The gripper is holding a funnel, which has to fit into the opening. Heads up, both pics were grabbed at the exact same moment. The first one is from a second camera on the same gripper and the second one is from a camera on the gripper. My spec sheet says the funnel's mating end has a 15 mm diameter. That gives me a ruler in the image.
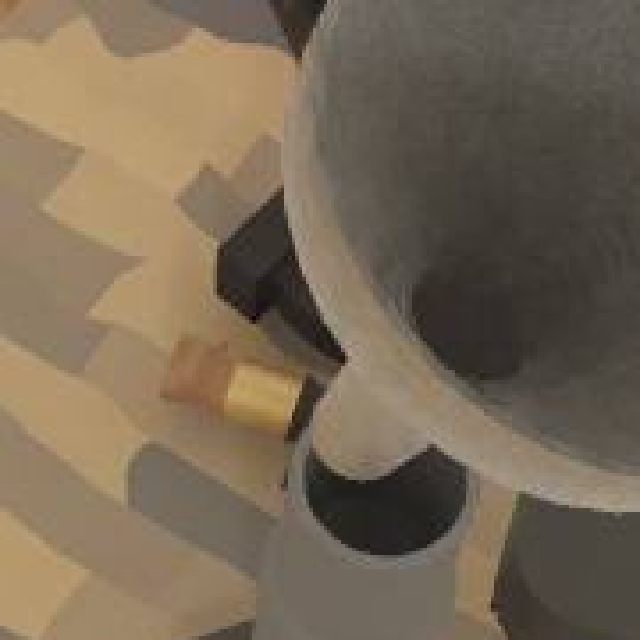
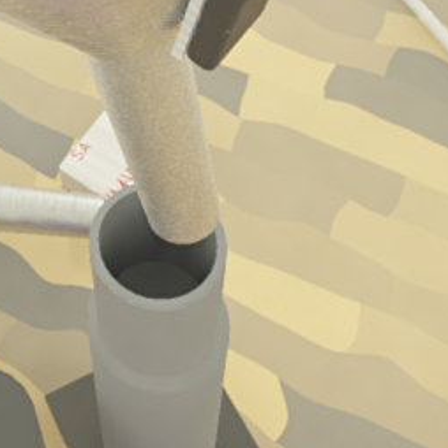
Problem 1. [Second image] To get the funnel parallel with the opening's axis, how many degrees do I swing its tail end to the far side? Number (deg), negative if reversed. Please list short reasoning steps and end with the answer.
Leading end at [183, 211]
50 mm back along its center line: [122, 1]
If it were straight, that would be at [190, 37]
The difference has a component of 38.4 px to the far side
At about 6.01 px/mm, that's 38.4 / 6.01 = 6.4 mm
Its tail end leans asin(6.4 / 50) = 7° that way, so its leading end points to the near side
=> -7
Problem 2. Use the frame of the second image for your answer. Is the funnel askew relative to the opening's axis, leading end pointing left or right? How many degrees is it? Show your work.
Leading end at [183, 211]
50 mm back along its center line: [122, 1]
If it were straight, that would be at [190, 37]
The difference has a component of 69.7 px left
At about 7.59 px/mm, that's 69.7 / 7.59 = 9.2 mm
Its tail end leans asin(9.2 / 50) = 11° that way, so its leading end points right
=> Right, 11°
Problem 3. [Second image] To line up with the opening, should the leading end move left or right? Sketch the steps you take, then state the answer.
Leading end at [183, 211], opening at [157, 241]
Gap along the axis ≈ 12.3 mm
Pushed straight in, it lands at [182, 243]
Its miss has a component of 25.6 px right
Scale that way ≈ 5.83 px/mm
Offset = 25.6 / 5.83 = 4.4 mm
=> Left
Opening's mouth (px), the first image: [386, 477]
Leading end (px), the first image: [360, 431]
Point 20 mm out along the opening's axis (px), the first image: [404, 410]
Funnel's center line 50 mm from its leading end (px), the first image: [496, 297]
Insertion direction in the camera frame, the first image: [-0.14, 0.46, 0.88]
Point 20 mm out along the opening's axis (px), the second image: [156, 188]
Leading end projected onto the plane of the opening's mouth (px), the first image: [351, 470]
